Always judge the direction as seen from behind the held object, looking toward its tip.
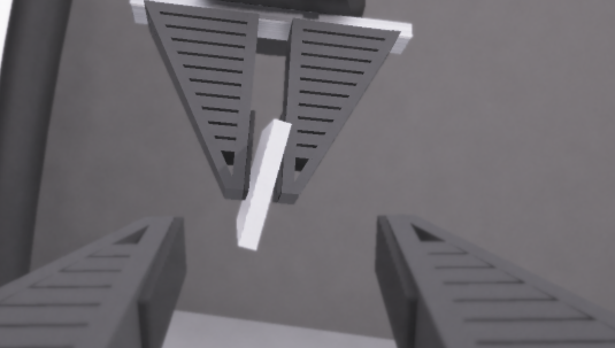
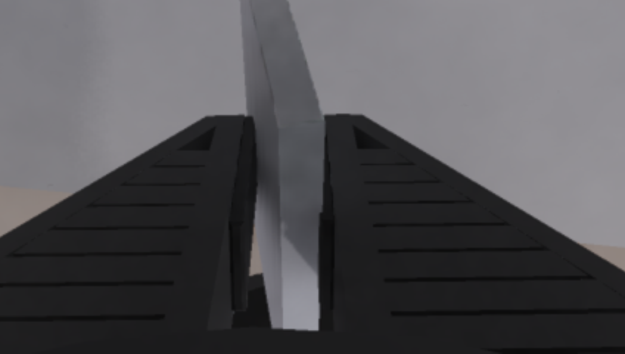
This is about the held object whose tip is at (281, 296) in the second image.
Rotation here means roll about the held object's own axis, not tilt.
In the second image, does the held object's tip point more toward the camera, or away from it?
Away
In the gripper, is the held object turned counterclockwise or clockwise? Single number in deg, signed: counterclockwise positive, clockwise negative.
11
